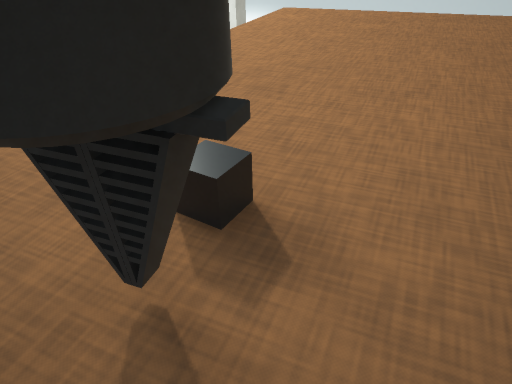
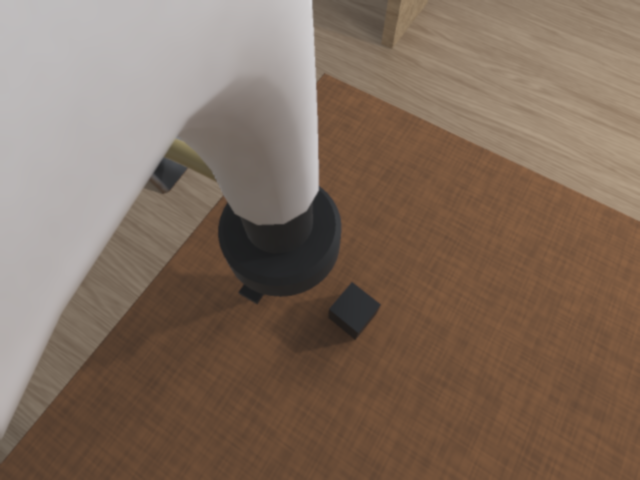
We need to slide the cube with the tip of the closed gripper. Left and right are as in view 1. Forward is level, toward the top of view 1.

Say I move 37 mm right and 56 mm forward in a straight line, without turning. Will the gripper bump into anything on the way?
Yes.
